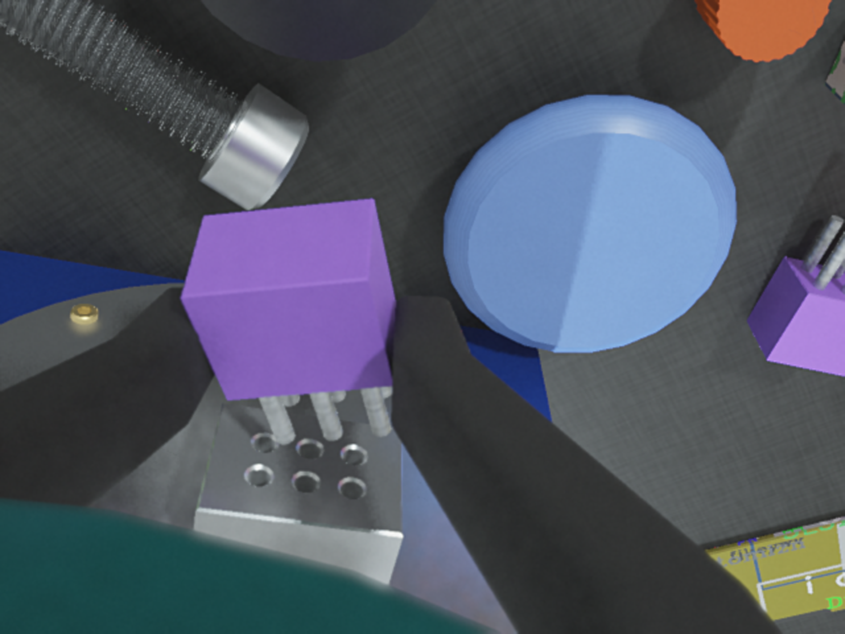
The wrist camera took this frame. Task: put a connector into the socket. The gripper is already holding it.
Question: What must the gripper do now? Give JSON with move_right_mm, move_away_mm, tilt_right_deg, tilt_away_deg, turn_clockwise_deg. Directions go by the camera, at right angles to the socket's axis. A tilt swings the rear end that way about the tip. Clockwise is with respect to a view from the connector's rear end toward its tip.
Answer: {"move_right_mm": -2.7, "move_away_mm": -0.3, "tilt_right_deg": 19, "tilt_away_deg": 11, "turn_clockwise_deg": -1}
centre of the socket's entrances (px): (308, 465)
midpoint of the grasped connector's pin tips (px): (335, 413)
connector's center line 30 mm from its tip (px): (292, 283)
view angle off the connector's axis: 41 degrees
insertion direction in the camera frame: [-0.21, 0.78, 0.58]
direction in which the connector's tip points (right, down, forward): [0.12, 0.69, 0.72]
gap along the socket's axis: 13 mm
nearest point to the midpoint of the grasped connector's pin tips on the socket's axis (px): (318, 411)
